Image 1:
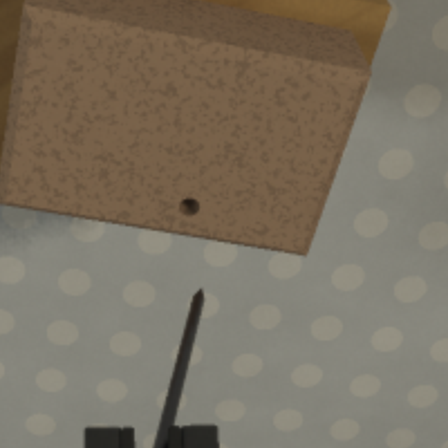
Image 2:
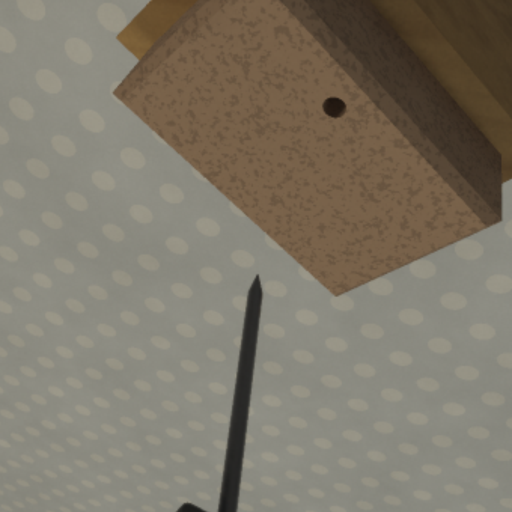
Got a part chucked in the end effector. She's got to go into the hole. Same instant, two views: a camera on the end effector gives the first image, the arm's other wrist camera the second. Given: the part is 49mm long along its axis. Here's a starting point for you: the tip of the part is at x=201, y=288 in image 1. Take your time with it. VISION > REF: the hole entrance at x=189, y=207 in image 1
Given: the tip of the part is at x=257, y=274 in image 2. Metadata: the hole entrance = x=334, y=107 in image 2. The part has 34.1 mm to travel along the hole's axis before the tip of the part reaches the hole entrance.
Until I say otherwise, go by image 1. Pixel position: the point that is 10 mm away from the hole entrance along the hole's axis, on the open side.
x=191, y=236
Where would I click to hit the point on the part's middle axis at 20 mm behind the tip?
x=180, y=371
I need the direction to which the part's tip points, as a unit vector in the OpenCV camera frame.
[0.18, -0.52, 0.83]
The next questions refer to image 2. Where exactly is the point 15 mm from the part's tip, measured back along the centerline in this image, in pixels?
x=244, y=380
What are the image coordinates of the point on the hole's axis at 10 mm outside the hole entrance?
x=322, y=142
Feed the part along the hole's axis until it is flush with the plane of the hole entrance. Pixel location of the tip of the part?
x=311, y=129
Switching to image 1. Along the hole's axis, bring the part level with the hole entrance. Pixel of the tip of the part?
x=191, y=178
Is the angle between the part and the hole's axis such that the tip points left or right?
Right
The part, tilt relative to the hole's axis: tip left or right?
Right
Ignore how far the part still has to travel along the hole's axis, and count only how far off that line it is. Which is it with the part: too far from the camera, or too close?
Too close to the camera, 6.1 mm.
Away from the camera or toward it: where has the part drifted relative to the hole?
Toward it
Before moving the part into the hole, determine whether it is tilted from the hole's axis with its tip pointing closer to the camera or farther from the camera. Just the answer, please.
Farther
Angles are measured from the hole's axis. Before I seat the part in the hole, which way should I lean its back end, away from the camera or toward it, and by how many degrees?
Away from the camera, by 1.6 degrees.
